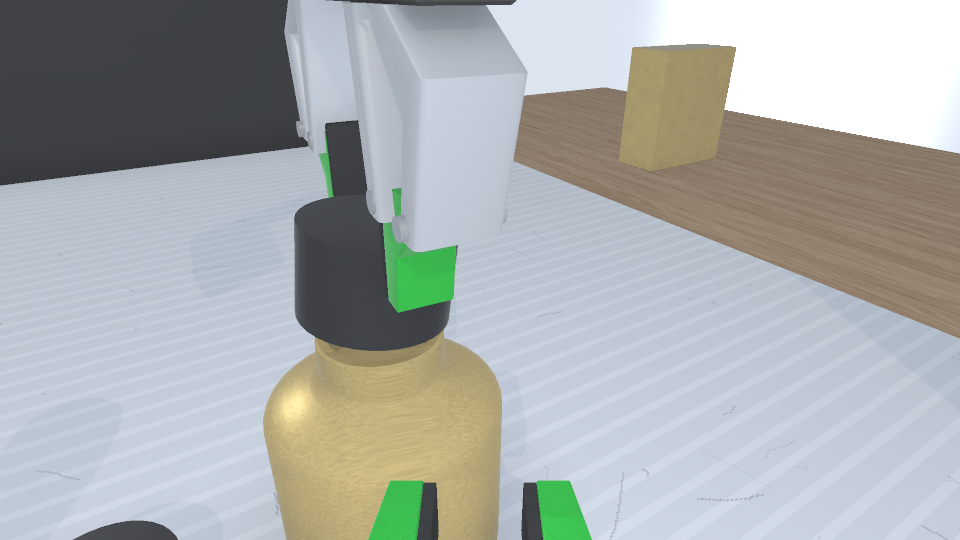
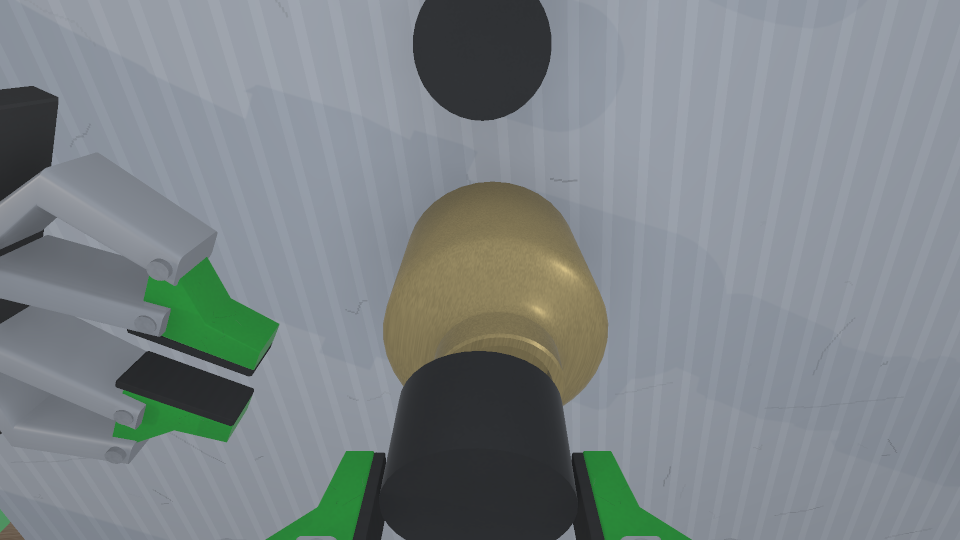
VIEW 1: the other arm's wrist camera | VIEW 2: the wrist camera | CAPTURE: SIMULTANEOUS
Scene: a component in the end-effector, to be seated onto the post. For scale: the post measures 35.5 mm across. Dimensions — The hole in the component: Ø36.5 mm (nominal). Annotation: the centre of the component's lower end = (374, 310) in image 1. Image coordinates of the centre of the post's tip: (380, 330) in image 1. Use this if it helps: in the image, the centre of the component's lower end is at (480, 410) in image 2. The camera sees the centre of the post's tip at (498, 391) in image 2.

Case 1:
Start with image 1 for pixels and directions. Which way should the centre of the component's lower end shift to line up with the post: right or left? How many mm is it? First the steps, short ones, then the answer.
Leading end at (374, 310), post at (380, 330)
Gap along the axis ≈ 9.6 mm
Pushed straight on, it lands at (376, 341)
Its miss has a component of 4.3 px left
Scale that way ≈ 3.72 px/mm
Offset = 4.3 / 3.72 = 1.2 mm
Answer: right, 1.2 mm
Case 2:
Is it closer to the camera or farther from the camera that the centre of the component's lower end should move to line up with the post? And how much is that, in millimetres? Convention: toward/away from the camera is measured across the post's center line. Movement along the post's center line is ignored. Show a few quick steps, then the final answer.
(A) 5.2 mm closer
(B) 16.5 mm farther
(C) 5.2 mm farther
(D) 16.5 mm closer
Image 1: leading end at (374, 310), post at (380, 330)
Image 2: leading end at (480, 410), post at (498, 391)
Let g be the gap along the axis, d the offset away from image 1's camera, and s the offset to the right in image 1
s ≈ -1.1 mm
In image 1 it looks 5.4 mm out along the axis: 0.85 g + 0.53 d = 5.4
In image 2 it looks -4.6 mm across the axis (right is positive): 0.95 d - 0.32 s = -4.6
Solving: g = 9.6 mm, d = -5.2 mm
Answer: C
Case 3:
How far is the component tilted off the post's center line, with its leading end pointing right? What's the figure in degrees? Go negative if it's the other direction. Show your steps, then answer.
Leading end at (374, 310)
20 mm back along its center line: (378, 239)
If it were straight, that would be at (367, 239)
The difference has a component of 10.6 px right
At about 4.12 px/mm, that's 10.6 / 4.12 = 2.6 mm
Its tail end leans asin(2.6 / 20) = 7° that way, so its leading end points left
Answer: -7
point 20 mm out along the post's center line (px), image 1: (374, 265)
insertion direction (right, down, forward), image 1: [-0.01, 0.90, 0.44]
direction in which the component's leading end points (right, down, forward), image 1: [-0.13, 0.91, 0.40]
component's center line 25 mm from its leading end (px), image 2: (478, 510)
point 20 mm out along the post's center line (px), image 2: (501, 450)
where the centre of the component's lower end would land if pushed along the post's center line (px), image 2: (480, 383)
